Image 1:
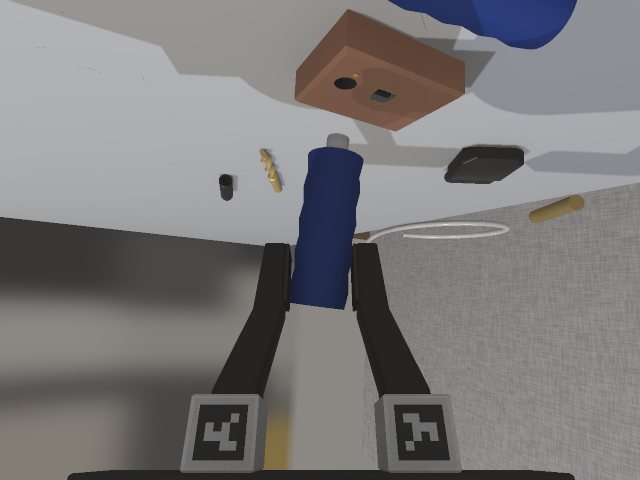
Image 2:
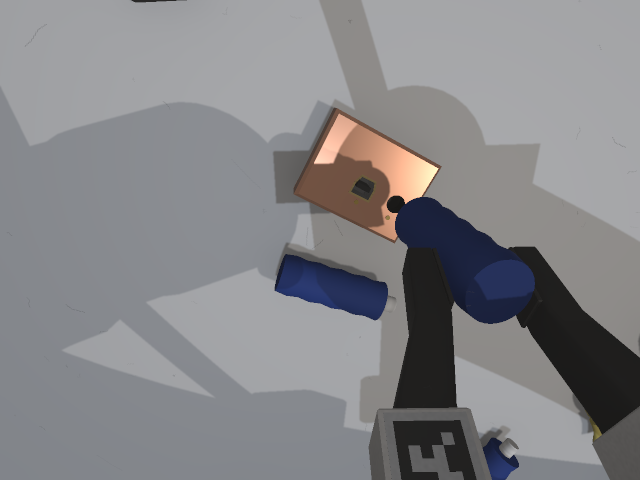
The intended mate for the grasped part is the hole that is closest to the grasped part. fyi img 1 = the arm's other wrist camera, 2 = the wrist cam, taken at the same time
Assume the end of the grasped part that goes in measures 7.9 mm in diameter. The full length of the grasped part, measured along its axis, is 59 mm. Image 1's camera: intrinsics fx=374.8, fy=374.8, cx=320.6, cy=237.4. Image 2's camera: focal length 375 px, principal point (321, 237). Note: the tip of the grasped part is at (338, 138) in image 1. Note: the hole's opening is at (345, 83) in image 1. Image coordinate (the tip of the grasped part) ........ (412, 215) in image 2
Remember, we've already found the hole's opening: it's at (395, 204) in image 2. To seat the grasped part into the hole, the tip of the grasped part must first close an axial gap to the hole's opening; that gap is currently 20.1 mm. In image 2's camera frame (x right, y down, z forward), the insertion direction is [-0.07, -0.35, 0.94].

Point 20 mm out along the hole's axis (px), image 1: (342, 136)
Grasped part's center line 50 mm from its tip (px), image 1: (320, 278)
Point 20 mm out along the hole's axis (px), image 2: (408, 217)
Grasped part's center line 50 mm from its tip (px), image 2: (480, 275)
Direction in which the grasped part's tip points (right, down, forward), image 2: [-0.14, -0.38, 0.92]
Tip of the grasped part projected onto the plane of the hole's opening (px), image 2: (399, 202)
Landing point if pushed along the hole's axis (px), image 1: (341, 84)
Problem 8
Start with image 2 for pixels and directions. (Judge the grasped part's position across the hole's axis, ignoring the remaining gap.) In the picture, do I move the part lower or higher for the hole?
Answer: Move it lower in the picture.
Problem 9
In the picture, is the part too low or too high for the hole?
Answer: It's too high in the picture.
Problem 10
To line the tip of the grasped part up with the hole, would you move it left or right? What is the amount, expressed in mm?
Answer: Left, 1 mm
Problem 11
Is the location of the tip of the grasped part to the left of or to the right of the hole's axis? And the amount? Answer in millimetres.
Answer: Right, 1 mm
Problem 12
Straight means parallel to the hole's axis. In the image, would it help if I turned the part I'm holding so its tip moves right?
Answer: Yes
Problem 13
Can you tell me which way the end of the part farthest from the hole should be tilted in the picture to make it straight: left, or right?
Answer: Left
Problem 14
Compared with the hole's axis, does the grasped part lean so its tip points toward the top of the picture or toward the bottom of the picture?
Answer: Up
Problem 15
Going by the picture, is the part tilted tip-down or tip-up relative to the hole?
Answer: tip-up
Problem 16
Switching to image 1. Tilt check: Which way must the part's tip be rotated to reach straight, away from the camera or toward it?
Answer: The tip must be rotated 2° toward the camera.
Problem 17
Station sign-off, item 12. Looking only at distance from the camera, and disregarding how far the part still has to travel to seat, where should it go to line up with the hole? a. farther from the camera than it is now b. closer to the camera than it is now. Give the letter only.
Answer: b
